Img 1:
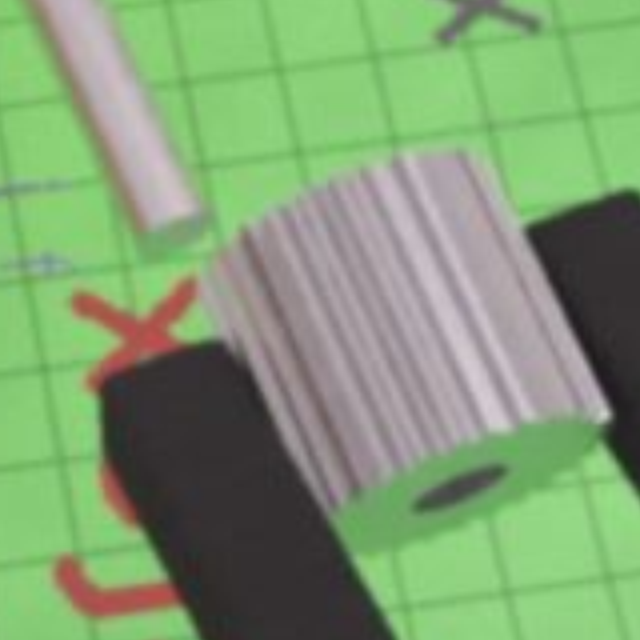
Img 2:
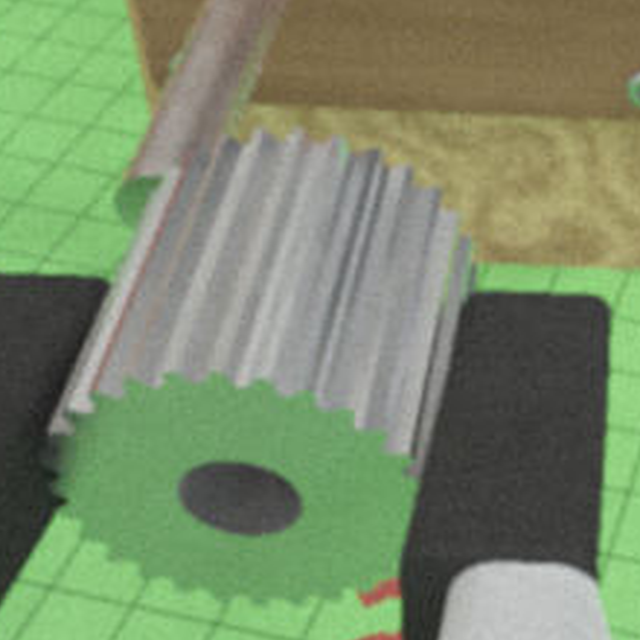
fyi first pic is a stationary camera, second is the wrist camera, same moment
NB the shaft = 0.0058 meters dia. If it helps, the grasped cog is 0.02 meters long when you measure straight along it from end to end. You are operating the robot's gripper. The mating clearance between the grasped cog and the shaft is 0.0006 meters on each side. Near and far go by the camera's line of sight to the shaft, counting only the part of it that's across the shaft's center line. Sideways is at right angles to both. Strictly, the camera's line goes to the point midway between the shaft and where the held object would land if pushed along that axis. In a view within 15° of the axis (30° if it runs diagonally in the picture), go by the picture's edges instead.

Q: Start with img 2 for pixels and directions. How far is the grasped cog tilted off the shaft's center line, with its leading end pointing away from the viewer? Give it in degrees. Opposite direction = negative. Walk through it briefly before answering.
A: If it were straight, the grasped cog would be seen about 43° from end-on
It's seen about 46° from end-on
Its rear end leans 46 - 43 = 3° away from the viewer, so its leading end points toward the viewer
Answer: -3
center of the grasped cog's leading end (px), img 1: (342, 230)
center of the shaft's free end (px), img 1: (174, 236)
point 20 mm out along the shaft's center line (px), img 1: (294, 488)
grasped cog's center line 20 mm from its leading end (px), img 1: (459, 488)
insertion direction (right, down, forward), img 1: [-0.36, -0.85, 0.39]
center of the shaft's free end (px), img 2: (157, 208)
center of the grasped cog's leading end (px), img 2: (313, 255)
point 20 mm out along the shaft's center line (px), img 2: (63, 428)
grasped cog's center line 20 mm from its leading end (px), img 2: (240, 498)
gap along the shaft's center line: 3.5 mm
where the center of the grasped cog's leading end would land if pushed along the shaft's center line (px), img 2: (323, 221)
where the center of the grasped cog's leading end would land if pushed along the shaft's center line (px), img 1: (320, 188)

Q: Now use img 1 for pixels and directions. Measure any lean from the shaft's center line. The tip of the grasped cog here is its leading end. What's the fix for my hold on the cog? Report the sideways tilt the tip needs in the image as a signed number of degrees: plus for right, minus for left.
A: -2°

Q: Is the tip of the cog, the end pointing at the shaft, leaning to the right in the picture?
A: Yes
